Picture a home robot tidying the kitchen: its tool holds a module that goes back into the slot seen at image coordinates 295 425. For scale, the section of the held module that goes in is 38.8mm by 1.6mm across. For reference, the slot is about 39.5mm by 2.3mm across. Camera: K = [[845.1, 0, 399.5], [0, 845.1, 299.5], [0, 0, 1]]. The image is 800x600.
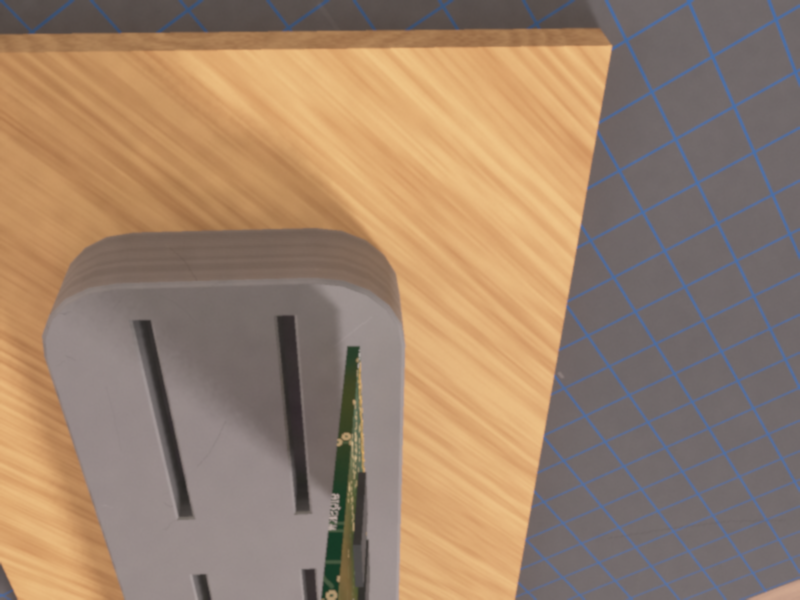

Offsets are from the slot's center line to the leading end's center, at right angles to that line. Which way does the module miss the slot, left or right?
right
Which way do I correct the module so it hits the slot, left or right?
left
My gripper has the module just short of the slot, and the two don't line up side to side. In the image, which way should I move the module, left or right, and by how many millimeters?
Left, 8.9 mm
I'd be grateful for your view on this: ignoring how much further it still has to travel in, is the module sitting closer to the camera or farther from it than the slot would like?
farther
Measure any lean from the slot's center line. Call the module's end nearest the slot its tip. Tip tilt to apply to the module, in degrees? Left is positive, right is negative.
+5°
